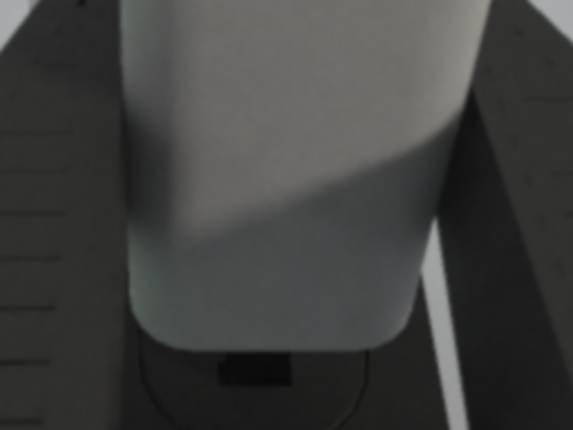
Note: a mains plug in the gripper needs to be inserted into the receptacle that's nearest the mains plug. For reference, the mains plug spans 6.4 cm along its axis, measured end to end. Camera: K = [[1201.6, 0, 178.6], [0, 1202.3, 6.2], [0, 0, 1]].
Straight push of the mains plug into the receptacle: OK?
Yes. It's lined up and straight, so slide it straight in.
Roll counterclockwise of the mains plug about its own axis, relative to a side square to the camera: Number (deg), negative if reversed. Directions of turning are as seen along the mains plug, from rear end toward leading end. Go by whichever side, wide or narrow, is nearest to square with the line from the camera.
8
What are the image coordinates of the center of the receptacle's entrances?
(251, 318)
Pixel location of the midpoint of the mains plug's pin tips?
(252, 319)
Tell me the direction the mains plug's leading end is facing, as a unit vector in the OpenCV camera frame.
[-0.01, 0.73, 0.68]
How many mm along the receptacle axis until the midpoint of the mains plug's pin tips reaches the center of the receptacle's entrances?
0.2 mm
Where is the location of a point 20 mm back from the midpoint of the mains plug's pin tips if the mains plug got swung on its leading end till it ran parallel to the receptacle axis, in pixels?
(263, 200)
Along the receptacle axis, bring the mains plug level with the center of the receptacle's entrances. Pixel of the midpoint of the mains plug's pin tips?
(252, 320)
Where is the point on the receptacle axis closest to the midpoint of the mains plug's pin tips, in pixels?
(251, 317)
